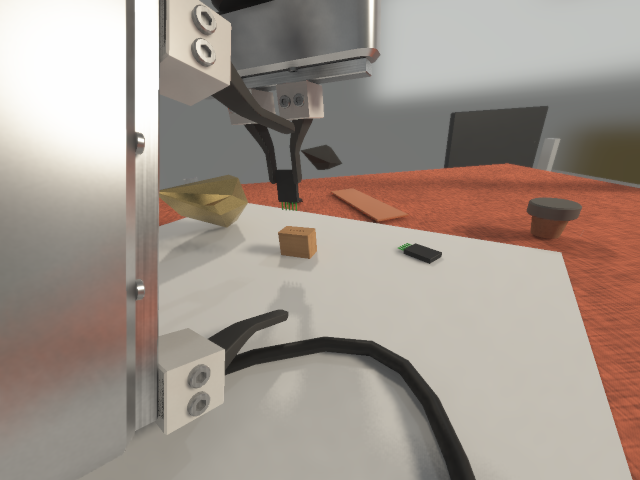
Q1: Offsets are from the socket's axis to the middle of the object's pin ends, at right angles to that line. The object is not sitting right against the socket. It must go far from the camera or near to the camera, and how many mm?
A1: Far from the camera, by 4.5 mm.
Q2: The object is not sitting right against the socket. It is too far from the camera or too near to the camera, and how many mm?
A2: Too near to the camera, by 4.5 mm.
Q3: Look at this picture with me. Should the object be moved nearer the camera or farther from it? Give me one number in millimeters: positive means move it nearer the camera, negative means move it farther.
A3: -4.5 mm
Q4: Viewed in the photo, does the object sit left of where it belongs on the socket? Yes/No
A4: Yes
